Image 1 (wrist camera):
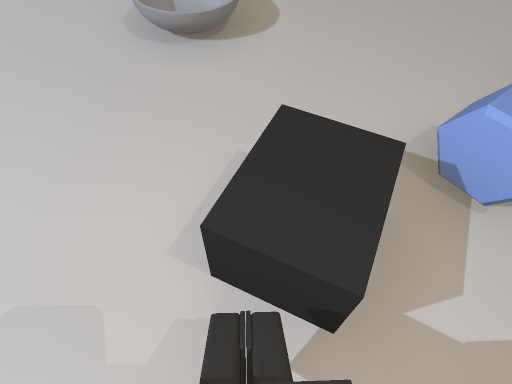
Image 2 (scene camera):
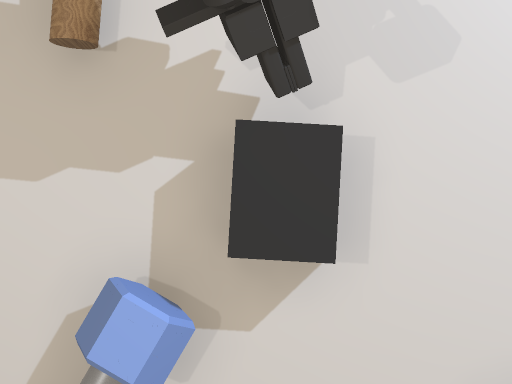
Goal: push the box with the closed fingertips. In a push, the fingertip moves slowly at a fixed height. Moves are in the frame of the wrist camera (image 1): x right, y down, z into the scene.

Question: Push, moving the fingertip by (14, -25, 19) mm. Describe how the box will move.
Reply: It slides along with almost no turn.

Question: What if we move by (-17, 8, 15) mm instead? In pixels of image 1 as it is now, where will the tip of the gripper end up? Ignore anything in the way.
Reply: (198, 347)

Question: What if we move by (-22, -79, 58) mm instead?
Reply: (204, 129)

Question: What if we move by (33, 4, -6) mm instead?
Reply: (356, 367)
